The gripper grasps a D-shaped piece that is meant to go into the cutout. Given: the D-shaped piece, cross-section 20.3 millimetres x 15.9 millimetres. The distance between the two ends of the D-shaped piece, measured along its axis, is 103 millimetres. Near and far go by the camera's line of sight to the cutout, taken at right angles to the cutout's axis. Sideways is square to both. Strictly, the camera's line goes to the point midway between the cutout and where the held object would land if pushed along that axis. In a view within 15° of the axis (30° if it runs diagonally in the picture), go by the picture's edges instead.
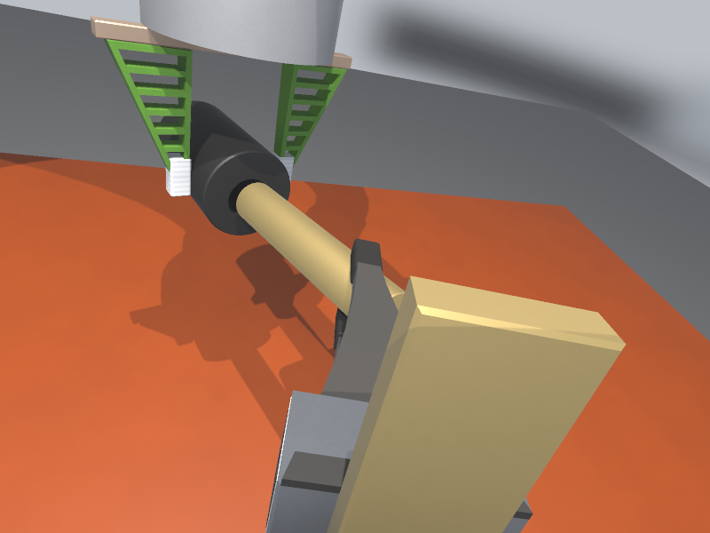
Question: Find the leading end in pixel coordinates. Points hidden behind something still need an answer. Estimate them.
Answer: (254, 201)
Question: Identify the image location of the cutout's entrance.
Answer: (249, 199)
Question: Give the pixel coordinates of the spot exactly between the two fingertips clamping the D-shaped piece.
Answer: (356, 282)
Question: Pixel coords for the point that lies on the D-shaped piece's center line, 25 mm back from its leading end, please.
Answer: (280, 222)
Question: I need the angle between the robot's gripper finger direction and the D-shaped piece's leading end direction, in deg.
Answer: 39°
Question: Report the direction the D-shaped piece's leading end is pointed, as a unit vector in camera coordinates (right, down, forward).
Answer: [-0.61, -0.49, 0.62]
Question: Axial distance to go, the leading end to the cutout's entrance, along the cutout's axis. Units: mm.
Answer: 3 mm
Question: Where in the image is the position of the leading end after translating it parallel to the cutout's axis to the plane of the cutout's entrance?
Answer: (252, 199)
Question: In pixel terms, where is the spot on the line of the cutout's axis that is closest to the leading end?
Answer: (251, 201)
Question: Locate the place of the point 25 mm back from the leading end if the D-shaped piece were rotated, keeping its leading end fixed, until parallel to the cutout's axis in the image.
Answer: (277, 225)
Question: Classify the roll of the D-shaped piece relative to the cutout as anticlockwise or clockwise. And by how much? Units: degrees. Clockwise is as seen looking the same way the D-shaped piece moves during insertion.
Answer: Clockwise, 3°
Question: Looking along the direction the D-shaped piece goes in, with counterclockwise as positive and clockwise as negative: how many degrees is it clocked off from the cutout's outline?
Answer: -3°
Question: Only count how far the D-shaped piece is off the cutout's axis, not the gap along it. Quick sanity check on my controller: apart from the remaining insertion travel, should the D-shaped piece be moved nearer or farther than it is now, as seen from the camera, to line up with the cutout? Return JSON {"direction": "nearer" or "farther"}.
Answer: {"direction": "nearer"}
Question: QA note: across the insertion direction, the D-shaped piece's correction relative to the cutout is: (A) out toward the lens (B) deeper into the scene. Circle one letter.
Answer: A
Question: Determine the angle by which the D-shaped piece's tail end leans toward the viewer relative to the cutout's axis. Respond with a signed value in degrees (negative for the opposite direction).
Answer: 1
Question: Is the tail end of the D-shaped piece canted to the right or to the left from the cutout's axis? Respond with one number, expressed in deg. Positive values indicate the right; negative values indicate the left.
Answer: 4
